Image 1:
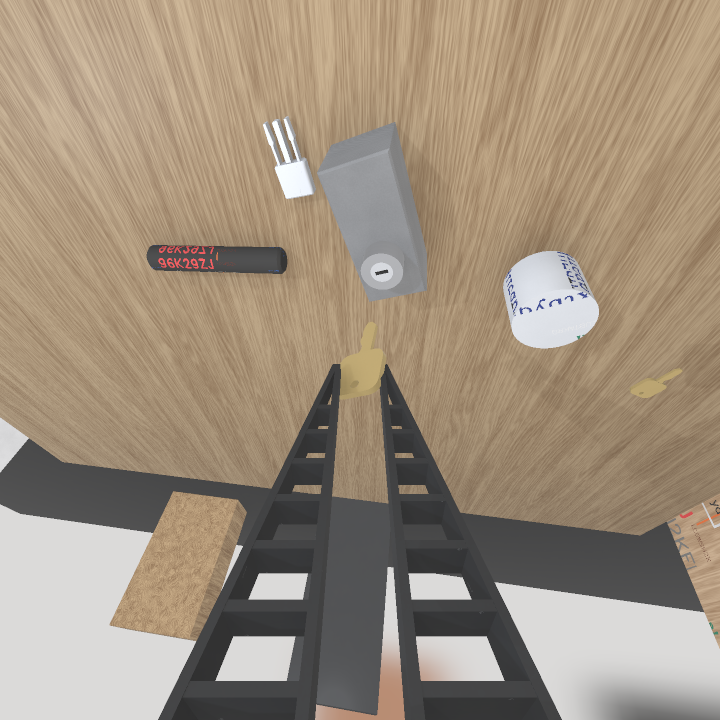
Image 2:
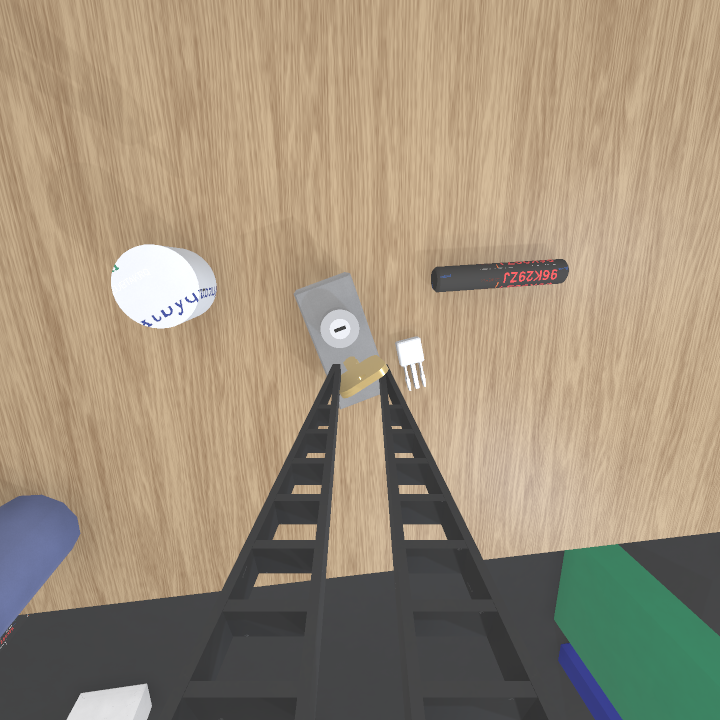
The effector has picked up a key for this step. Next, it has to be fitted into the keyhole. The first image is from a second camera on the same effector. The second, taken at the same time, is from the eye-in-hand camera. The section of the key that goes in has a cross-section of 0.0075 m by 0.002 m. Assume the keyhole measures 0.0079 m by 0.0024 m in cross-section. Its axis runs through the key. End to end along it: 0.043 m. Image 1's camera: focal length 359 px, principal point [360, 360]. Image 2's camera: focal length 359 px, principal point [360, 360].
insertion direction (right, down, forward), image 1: [0.13, -0.74, 0.66]
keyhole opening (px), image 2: [340, 329]
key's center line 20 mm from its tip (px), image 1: [364, 353]
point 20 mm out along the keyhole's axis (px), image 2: [342, 334]
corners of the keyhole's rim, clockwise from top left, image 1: [374, 272], [387, 269], [388, 272], [376, 275]
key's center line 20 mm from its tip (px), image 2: [356, 368]
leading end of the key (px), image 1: [371, 323]
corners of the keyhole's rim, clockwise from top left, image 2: [333, 329], [345, 325], [346, 328], [335, 332]
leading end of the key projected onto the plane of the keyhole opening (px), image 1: [381, 262]
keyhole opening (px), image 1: [381, 272]
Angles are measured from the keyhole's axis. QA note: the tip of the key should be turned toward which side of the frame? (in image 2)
Right
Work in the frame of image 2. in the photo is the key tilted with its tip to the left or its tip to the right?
left
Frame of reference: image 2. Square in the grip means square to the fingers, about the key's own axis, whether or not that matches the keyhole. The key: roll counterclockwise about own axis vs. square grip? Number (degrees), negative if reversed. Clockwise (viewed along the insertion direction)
31.0
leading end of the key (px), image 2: [349, 359]
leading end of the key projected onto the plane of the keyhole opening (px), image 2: [341, 339]
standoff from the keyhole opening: 53 mm
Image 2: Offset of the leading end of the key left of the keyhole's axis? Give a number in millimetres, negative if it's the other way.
-1
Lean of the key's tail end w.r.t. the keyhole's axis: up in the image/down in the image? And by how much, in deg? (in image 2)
up, 1.2°
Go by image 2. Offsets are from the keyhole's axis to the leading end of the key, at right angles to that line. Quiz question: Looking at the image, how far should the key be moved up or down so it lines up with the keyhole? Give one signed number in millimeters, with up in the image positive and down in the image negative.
+7 mm
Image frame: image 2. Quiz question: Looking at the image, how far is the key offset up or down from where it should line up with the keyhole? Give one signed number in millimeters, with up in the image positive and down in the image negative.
-7 mm
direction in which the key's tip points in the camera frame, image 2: [-0.18, -0.23, 0.96]
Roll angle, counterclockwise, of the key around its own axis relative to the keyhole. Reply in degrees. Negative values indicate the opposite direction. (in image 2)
11.2
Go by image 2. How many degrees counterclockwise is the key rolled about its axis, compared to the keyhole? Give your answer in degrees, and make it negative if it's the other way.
11.2
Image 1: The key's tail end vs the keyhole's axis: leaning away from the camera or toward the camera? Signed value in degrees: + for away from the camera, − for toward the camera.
1.5
